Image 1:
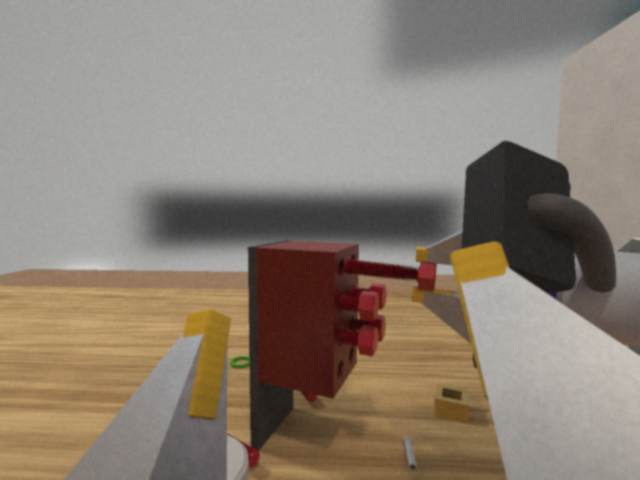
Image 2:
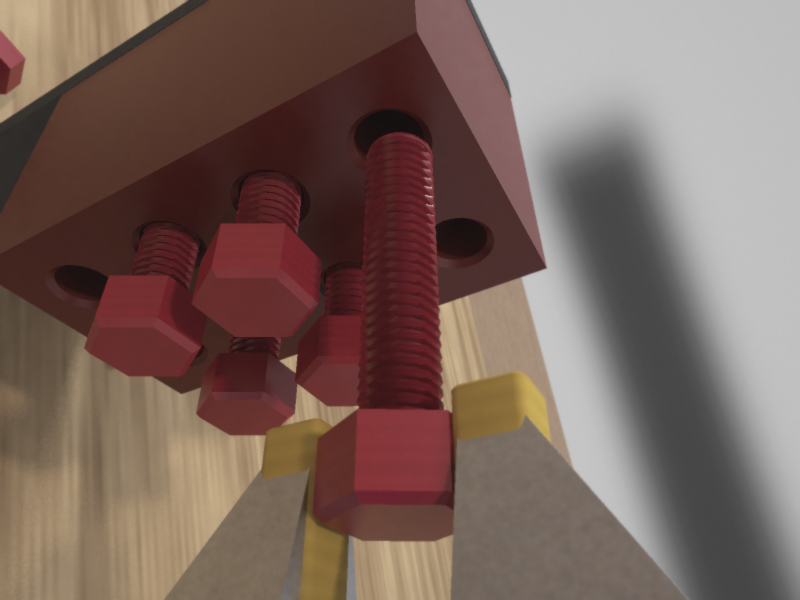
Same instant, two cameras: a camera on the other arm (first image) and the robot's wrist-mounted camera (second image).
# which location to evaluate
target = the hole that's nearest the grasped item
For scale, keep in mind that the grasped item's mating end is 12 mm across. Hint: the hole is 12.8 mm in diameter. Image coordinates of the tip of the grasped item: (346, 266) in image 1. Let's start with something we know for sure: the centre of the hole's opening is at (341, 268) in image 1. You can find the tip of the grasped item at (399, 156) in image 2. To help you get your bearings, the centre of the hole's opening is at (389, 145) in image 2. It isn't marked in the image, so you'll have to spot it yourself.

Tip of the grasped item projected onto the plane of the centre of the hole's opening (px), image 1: (342, 265)
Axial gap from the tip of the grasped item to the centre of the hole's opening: 3 mm
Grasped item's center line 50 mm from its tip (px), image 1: (415, 273)
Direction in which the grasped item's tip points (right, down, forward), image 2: [0.00, -0.84, 0.54]
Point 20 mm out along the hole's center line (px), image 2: (390, 224)

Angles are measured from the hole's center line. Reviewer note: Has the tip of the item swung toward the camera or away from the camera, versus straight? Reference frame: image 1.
The tip has swung 3.6° toward the camera.

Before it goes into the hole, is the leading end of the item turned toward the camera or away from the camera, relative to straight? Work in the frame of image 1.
toward

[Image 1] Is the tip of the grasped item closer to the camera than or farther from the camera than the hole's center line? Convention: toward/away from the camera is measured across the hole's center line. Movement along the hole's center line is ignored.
Farther

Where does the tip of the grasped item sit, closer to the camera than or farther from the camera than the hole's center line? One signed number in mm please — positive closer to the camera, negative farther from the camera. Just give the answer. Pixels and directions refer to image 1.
-1
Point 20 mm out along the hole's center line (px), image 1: (367, 270)
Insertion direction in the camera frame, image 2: [-0.02, -0.80, 0.60]
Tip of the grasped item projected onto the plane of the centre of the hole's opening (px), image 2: (399, 145)
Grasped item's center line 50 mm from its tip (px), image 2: (400, 419)

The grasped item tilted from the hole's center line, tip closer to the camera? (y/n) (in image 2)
Yes

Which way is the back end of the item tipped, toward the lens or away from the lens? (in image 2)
Away from the lens

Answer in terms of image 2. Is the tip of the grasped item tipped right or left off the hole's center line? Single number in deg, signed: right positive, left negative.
1.1
